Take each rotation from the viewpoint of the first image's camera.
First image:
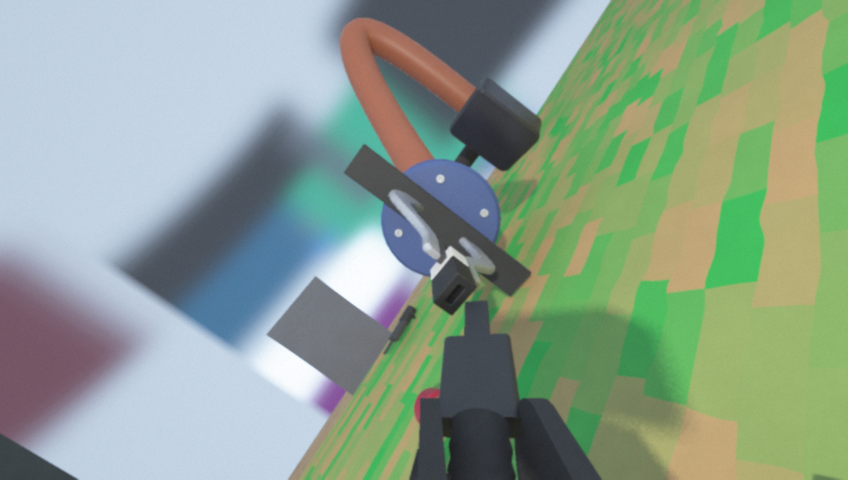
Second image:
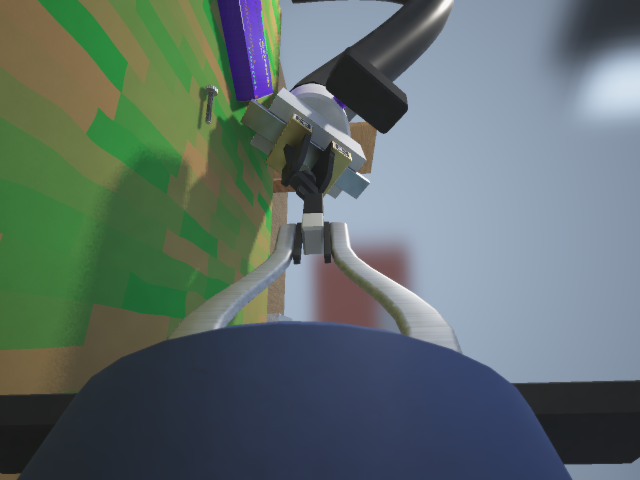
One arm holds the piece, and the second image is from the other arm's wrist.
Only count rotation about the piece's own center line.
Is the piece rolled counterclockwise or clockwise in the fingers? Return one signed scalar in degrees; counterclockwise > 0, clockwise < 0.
+11.1
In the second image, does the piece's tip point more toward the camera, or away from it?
toward
